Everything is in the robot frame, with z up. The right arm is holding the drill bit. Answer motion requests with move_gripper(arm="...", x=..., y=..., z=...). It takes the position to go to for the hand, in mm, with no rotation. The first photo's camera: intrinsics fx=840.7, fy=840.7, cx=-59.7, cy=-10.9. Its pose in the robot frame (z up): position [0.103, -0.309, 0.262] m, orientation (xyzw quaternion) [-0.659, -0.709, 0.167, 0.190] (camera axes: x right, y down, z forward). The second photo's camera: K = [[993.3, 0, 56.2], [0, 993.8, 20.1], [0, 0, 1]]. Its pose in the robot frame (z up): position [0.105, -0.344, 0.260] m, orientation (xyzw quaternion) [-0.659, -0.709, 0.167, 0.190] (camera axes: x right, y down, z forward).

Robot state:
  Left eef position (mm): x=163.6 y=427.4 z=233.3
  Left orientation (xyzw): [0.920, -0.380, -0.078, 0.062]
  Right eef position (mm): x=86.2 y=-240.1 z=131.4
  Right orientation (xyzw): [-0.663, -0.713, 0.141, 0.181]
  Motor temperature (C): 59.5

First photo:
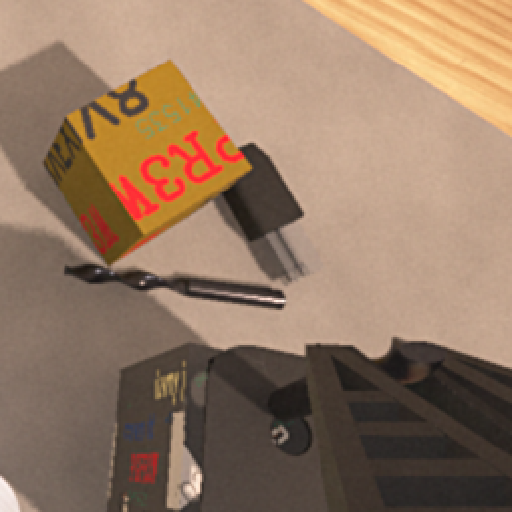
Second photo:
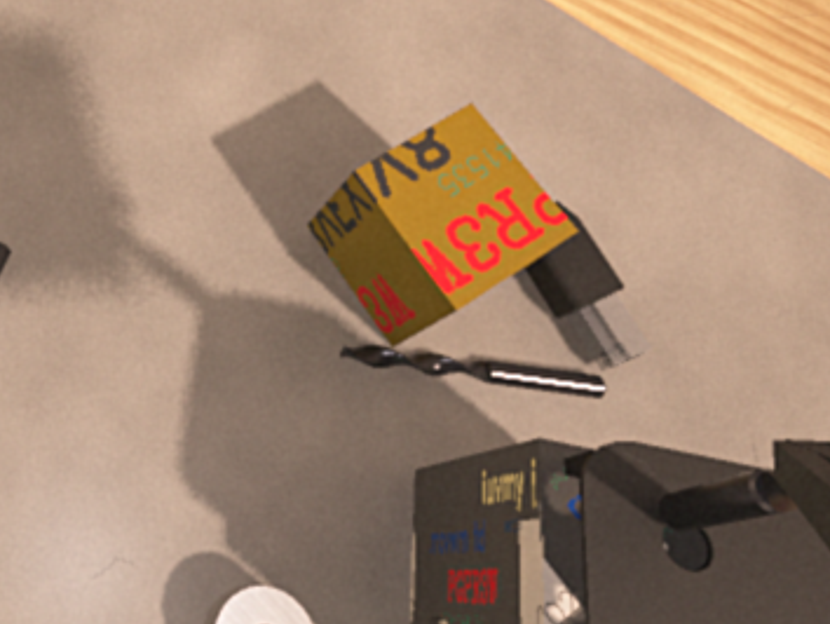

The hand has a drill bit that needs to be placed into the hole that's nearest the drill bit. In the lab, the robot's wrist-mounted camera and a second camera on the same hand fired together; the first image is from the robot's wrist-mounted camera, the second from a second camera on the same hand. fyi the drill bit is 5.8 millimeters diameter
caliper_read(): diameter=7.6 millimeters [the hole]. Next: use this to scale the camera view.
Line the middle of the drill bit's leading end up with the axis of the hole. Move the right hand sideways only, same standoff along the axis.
move_gripper(arm="right", x=90.7, y=-238.7, z=131.6)
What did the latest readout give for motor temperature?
59.5 C
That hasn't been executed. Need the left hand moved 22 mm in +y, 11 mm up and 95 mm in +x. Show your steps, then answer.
Now at x=163.6 y=427.4 z=233.3
Move by x=95.0 y=22.0 z=11.0
x: 163.6 + 95.0 = 258.6
y: 427.4 + 22.0 = 449.4
z: 233.3 + 11.0 = 244.3
So: move_gripper(arm="left", x=258.6, y=449.4, z=244.3)
